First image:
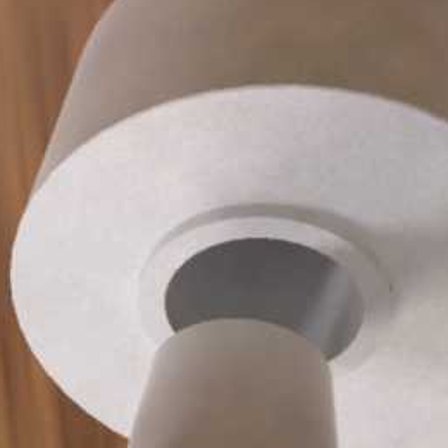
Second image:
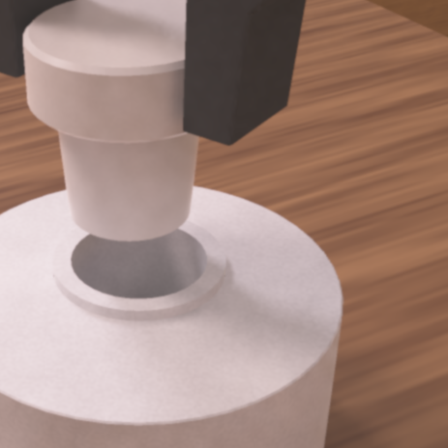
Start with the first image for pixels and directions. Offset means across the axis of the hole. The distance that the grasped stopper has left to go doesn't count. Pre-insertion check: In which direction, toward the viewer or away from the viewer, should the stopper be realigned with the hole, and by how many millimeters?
Toward the viewer, 0.8 mm

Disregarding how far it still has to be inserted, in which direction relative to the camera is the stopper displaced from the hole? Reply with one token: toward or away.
away

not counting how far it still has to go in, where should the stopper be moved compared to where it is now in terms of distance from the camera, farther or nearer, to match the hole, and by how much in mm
nearer, 0.8 mm

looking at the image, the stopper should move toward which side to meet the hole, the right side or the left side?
the right side

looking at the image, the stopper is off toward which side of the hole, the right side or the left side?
the left side

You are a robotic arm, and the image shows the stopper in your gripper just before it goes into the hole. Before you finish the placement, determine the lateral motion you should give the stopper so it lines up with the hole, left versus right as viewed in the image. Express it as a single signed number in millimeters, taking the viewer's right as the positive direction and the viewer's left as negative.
+2.3 mm
